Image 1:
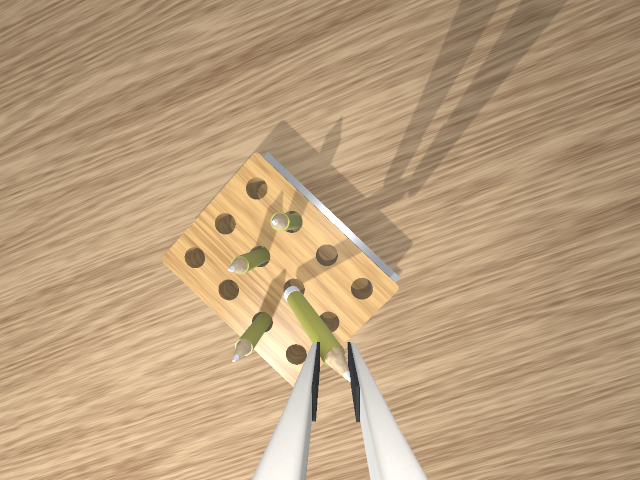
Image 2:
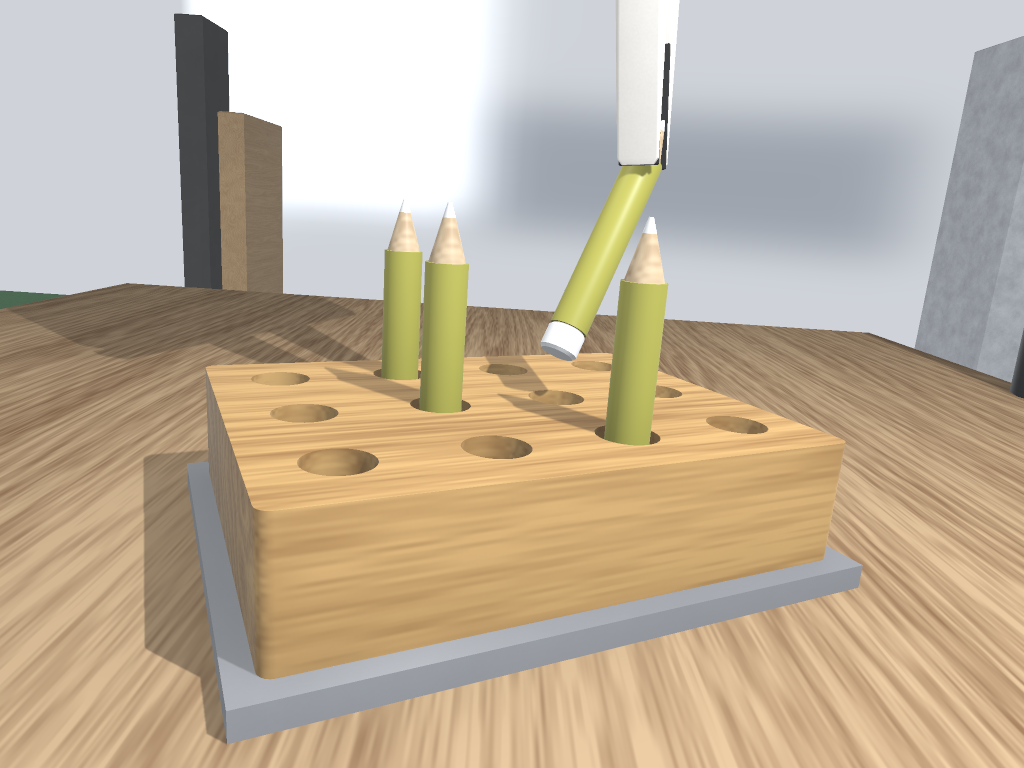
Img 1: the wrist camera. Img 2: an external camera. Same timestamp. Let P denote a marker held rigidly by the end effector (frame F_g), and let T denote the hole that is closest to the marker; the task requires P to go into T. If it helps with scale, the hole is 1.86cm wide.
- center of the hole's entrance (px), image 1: (294, 289)
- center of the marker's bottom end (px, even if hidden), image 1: (291, 292)
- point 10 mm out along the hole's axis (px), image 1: (291, 292)
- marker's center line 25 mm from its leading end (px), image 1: (302, 309)
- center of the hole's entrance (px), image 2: (556, 397)
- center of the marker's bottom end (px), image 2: (556, 353)
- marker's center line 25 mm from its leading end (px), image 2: (587, 287)
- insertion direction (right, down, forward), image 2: [-0.07, 0.97, 0.24]
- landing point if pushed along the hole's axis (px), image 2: (553, 396)
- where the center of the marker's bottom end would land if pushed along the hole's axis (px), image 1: (294, 288)

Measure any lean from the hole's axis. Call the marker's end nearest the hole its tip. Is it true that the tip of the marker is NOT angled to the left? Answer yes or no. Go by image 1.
no

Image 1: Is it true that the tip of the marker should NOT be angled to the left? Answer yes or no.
yes

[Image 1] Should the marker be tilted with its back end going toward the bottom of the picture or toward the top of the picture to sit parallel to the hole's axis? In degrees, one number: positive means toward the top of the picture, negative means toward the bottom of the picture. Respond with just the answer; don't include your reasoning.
+12

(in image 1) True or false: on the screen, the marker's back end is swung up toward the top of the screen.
False

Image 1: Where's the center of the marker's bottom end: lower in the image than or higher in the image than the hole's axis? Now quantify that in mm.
1.2 mm higher

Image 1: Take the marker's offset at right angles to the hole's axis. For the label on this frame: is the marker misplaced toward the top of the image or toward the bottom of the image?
Top

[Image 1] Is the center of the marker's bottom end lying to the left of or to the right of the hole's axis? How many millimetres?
0.4 mm right
